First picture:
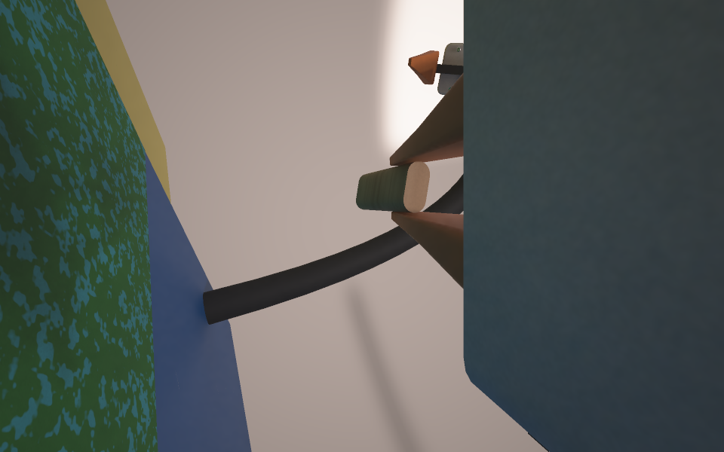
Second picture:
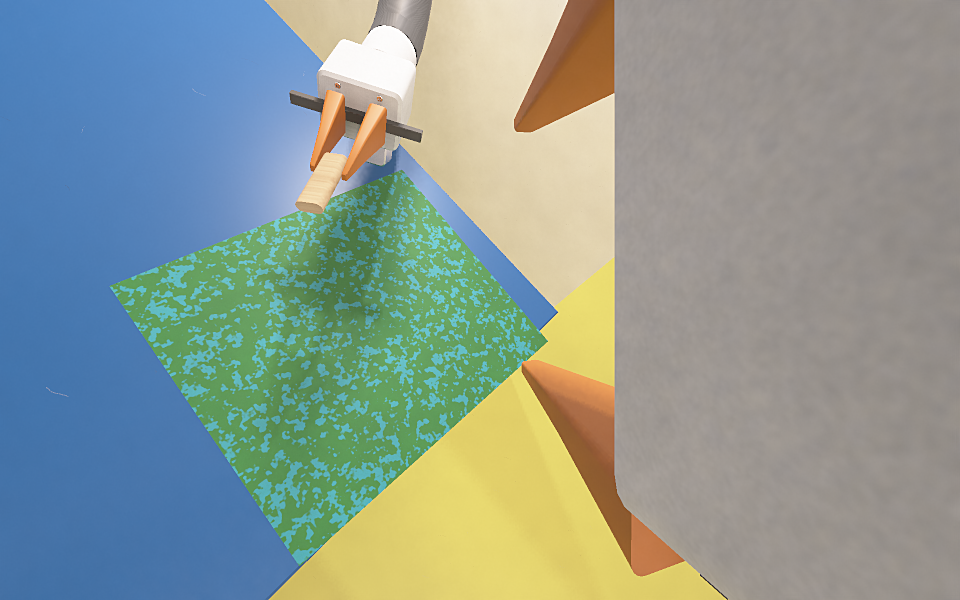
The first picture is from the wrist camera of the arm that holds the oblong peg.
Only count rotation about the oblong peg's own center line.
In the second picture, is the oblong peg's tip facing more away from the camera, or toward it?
Toward
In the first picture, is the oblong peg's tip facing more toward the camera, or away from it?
Away
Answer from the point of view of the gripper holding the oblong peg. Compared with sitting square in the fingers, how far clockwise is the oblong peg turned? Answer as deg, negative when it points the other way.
12.6
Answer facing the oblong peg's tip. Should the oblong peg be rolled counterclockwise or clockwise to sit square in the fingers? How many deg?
Clockwise, 12.6 deg
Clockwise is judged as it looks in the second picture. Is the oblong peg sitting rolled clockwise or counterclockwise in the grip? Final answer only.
Counterclockwise
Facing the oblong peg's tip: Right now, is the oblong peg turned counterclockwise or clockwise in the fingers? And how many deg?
Counterclockwise, 12.6 deg
